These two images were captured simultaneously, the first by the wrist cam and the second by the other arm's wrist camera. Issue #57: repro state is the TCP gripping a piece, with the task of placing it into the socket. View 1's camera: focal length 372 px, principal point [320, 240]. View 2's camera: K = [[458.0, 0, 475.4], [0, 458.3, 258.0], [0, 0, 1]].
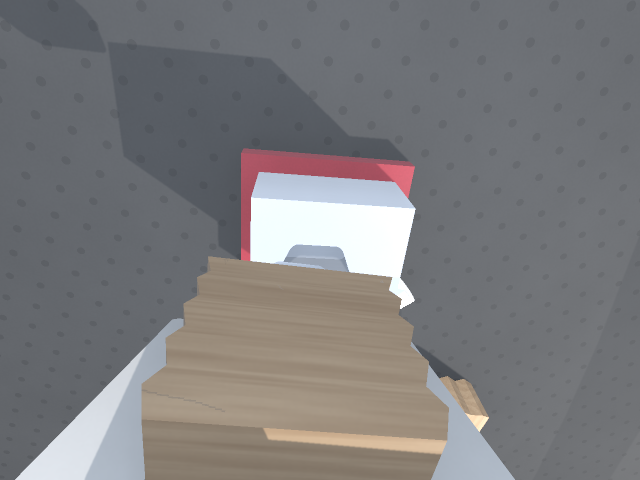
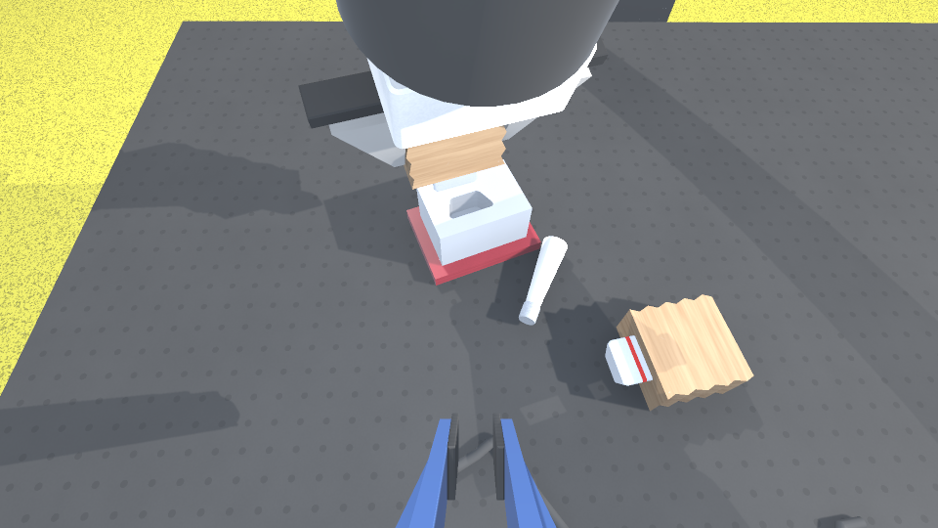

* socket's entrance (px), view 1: [315, 262]
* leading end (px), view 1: [297, 278]
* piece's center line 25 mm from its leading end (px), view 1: [295, 338]
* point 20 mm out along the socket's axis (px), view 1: [319, 299]
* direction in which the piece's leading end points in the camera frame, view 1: [-0.04, -0.41, 0.91]
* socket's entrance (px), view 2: [468, 203]
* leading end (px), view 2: [453, 179]
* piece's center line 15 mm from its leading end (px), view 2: [451, 156]
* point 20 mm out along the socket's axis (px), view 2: [468, 176]
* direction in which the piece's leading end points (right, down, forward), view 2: [0.01, 0.53, 0.85]
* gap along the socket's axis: 16.5 mm
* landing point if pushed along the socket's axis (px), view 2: [454, 200]
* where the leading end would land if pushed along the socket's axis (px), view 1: [297, 250]

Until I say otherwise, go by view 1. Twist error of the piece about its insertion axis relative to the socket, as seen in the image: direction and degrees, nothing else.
clockwise 3°

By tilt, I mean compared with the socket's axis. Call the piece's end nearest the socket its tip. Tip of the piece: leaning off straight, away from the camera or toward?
Away

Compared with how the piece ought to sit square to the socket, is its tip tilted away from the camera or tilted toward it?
Away from the camera

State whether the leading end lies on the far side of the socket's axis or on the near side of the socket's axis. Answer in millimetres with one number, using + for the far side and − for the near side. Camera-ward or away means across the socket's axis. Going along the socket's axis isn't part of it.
-4.8

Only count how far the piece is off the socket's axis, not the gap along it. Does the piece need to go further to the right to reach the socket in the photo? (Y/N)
Y

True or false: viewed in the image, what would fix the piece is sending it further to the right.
True
